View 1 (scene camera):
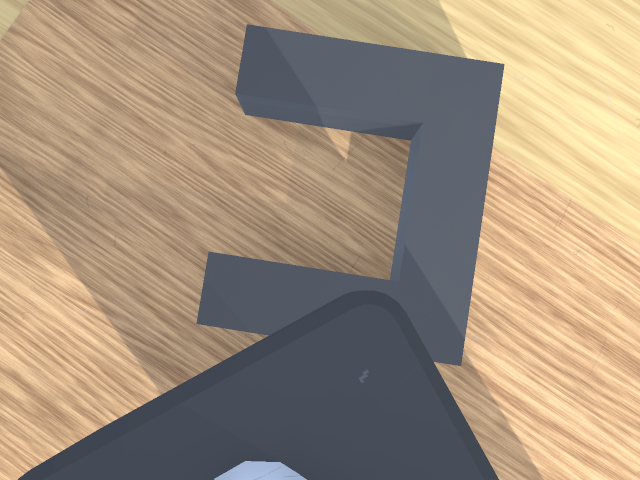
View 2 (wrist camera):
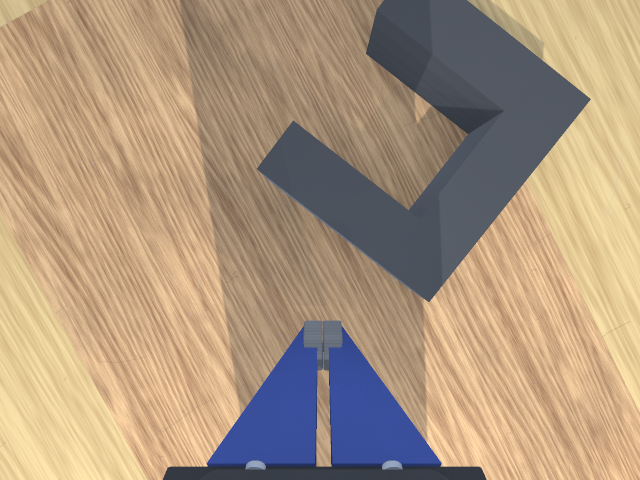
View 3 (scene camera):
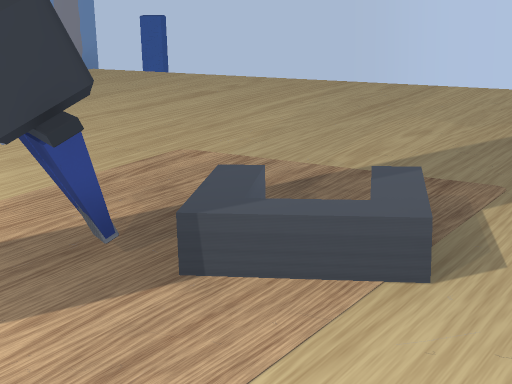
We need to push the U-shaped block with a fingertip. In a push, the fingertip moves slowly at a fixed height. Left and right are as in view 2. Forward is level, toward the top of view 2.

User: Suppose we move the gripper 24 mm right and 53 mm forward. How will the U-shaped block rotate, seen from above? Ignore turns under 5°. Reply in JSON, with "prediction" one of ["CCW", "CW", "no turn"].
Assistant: {"prediction": "no turn"}
